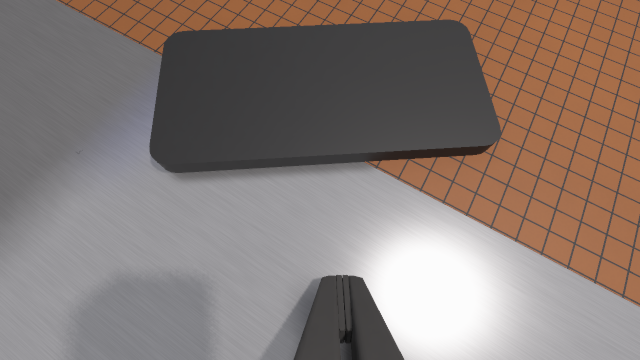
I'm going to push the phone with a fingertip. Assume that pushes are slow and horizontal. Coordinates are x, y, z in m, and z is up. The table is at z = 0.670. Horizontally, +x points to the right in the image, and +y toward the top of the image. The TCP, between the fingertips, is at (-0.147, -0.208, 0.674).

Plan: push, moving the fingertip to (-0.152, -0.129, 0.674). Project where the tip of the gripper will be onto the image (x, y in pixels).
(326, 91)

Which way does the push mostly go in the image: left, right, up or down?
up

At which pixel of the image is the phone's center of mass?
(323, 90)

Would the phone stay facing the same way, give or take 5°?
Yes

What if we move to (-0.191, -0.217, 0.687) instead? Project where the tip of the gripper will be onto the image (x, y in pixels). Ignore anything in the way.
(198, 309)
